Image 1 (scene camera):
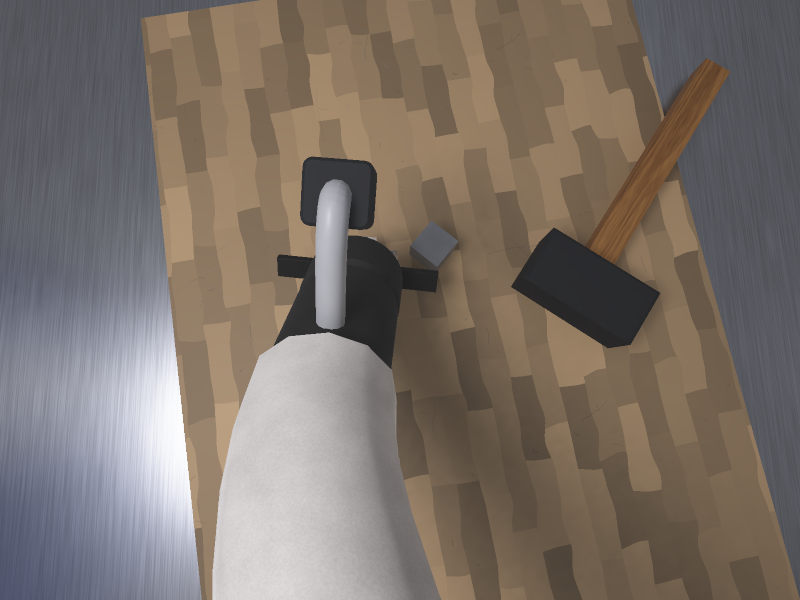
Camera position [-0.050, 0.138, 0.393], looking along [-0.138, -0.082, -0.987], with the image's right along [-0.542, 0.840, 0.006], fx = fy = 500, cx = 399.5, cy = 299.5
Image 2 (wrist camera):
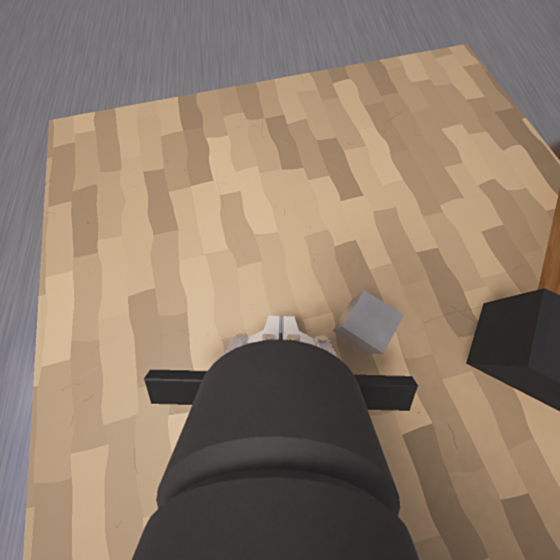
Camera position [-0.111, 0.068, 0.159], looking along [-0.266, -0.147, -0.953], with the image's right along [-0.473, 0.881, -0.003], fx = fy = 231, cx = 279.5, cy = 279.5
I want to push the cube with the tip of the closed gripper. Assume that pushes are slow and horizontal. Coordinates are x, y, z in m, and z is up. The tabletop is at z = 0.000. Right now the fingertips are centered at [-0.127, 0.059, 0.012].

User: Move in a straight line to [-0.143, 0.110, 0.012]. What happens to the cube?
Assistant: It slides, and turns counterclockwise by about 45° (seen from above).

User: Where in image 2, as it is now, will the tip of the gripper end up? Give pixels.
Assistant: [365, 340]

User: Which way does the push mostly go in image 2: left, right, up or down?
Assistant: right

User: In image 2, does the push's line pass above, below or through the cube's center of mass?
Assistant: Below it

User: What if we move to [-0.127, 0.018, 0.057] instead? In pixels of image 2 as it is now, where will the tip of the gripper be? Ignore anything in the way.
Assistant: [204, 269]

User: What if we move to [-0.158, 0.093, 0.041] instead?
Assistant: [365, 295]
